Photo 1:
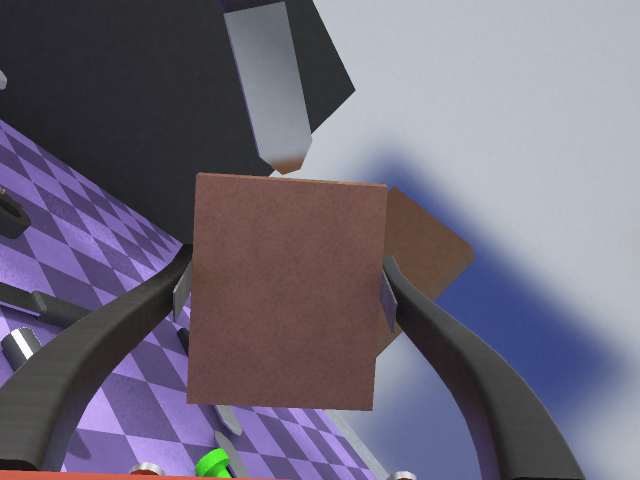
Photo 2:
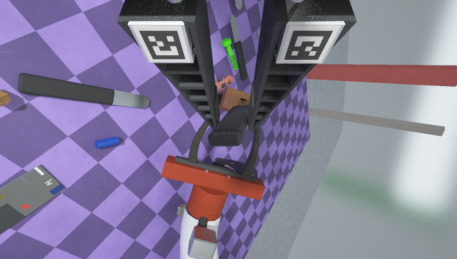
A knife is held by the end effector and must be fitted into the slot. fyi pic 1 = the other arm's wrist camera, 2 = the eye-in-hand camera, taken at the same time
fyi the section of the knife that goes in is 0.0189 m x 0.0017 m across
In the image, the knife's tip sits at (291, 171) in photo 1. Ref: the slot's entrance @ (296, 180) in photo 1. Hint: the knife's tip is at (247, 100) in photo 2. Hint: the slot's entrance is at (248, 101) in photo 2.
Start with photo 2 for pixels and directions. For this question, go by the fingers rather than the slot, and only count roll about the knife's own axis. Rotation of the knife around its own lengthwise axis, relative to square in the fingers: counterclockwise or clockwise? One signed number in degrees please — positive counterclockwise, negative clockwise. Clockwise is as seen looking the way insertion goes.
+6
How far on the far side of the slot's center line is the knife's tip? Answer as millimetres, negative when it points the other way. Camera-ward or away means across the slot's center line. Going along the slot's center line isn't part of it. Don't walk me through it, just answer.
-2
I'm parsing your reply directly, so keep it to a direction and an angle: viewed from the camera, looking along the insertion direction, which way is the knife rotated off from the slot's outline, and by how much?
counterclockwise 23°
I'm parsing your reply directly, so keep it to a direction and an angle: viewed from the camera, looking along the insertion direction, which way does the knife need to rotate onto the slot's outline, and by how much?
clockwise 23°
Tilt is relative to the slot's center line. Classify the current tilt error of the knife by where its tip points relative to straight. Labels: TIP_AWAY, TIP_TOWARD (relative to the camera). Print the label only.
TIP_AWAY
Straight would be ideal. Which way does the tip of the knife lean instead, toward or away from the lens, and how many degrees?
Away from the lens, 23°
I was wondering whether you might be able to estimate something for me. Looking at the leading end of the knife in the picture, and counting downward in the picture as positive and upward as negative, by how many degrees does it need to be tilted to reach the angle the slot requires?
+8°
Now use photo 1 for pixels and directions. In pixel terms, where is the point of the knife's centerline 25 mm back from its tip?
(274, 95)
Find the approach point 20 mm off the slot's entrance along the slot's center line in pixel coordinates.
(299, 119)
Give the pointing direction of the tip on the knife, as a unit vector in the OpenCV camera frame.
[0.19, 0.90, 0.40]
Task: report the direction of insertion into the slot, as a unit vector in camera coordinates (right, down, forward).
[-0.06, 1.00, 0.07]
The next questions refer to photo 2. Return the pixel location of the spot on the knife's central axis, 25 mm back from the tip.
(245, 104)
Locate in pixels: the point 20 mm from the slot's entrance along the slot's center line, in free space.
(252, 100)
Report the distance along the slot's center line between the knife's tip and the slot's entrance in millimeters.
3 mm
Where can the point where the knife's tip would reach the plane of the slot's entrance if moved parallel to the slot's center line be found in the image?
(246, 100)
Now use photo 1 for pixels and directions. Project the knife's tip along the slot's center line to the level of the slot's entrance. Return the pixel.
(290, 180)
